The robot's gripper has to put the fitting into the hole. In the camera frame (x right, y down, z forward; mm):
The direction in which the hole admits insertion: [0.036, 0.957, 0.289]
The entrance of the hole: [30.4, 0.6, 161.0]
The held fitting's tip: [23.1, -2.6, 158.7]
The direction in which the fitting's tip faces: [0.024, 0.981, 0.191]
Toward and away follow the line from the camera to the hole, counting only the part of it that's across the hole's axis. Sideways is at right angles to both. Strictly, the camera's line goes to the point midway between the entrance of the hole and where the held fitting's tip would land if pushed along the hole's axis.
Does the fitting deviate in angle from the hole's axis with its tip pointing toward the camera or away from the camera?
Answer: Toward

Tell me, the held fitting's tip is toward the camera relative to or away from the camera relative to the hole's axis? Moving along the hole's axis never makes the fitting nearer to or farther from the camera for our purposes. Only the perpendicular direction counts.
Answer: Toward

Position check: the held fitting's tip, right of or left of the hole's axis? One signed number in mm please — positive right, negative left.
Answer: -6.9

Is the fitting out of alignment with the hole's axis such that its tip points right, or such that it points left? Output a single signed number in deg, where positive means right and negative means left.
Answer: 0
